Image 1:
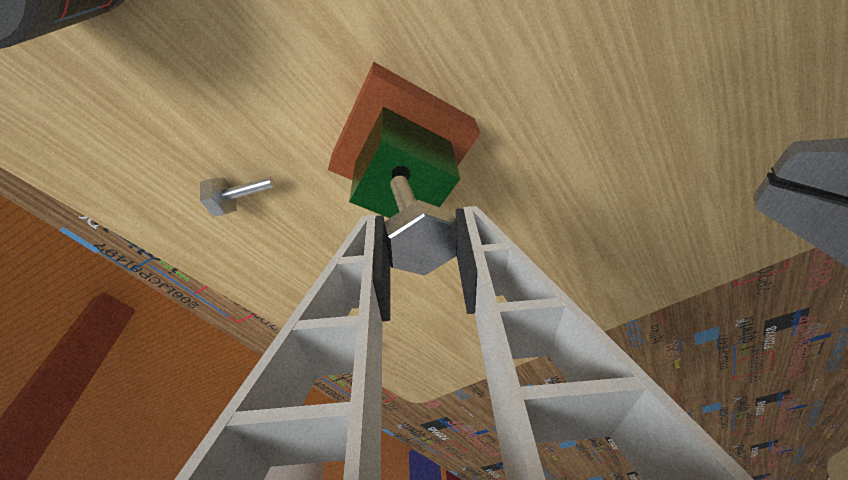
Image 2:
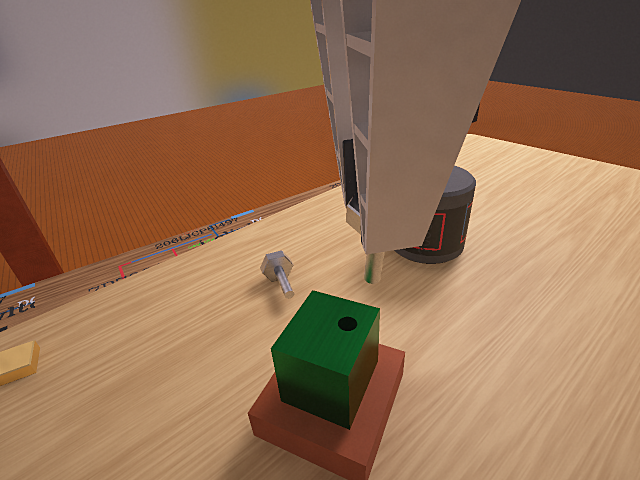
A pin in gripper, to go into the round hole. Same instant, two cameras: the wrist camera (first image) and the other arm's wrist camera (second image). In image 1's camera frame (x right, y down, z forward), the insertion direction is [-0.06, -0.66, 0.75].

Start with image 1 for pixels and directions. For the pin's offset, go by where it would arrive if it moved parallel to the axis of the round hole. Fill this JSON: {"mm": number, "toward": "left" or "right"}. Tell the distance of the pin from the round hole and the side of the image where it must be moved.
{"mm": 0.8, "toward": "right"}
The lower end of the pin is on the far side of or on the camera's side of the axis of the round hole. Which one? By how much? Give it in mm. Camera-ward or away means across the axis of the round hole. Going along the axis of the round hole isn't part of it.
Camera's side, 9.3 mm
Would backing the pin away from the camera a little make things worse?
No
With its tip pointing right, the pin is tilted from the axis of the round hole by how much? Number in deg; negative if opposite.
-10.8
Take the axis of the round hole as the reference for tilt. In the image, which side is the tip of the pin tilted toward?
Left
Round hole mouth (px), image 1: (401, 174)
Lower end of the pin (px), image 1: (399, 183)
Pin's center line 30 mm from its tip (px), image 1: (421, 238)
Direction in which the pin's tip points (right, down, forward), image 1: [-0.25, -0.61, 0.75]
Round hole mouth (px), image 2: (347, 323)
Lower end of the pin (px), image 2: (372, 277)
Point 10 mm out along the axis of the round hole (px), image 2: (347, 304)
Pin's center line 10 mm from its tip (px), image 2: (374, 258)
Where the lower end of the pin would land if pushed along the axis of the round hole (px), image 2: (371, 320)
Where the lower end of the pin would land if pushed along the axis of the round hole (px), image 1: (398, 152)
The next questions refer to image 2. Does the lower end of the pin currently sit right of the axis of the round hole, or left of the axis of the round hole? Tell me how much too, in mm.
Right, 9.1 mm
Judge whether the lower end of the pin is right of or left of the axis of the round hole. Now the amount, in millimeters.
Right, 9.1 mm
